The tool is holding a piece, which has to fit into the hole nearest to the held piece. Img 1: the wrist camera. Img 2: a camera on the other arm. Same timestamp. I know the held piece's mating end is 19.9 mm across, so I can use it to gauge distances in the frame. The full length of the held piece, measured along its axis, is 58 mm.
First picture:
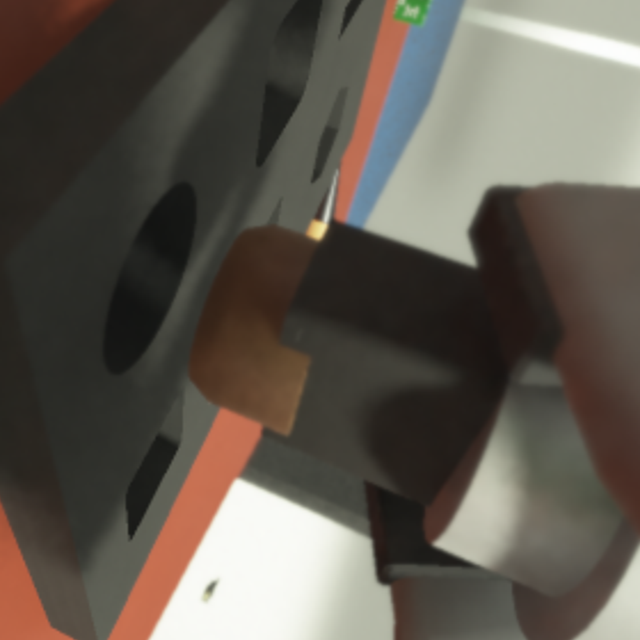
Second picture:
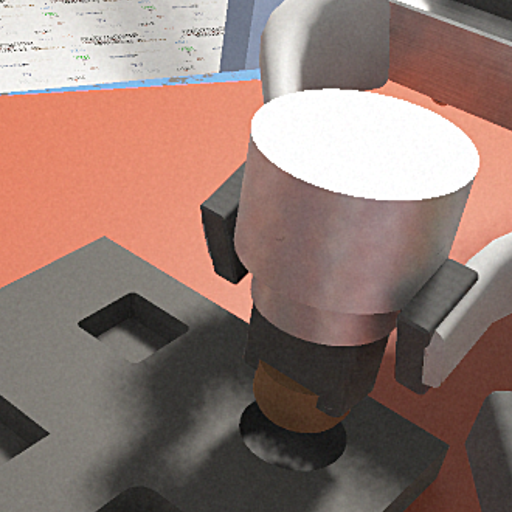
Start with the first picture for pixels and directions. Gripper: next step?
It's lined up and straight, so guide it straight in.
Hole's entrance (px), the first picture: (154, 278)
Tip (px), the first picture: (223, 304)
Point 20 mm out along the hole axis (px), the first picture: (328, 345)
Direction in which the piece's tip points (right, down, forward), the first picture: [-0.91, -0.33, 0.25]
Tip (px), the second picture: (300, 402)
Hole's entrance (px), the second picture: (292, 430)
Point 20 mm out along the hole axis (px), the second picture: (310, 357)
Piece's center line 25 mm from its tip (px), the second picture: (324, 303)
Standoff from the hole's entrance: 8 mm
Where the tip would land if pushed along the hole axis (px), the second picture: (293, 431)
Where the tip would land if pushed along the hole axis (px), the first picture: (154, 278)
